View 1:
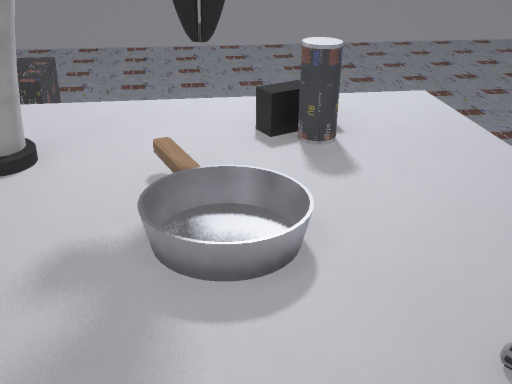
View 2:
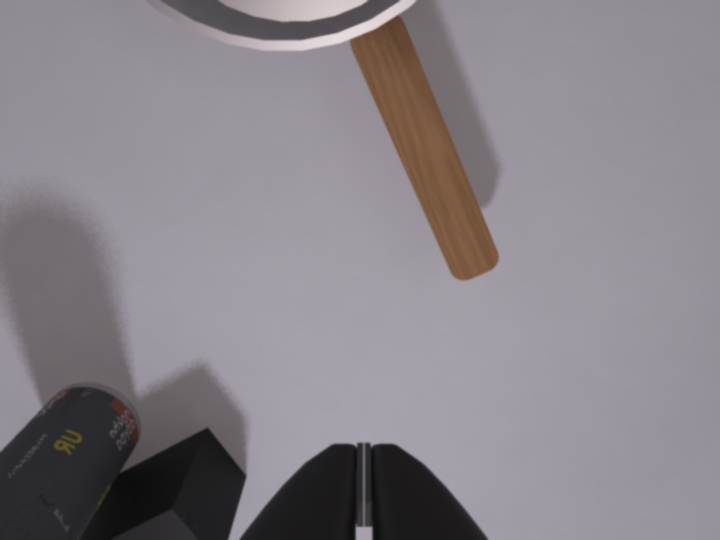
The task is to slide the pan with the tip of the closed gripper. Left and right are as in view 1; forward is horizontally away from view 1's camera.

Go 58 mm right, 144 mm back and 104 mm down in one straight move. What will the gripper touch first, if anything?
Nothing
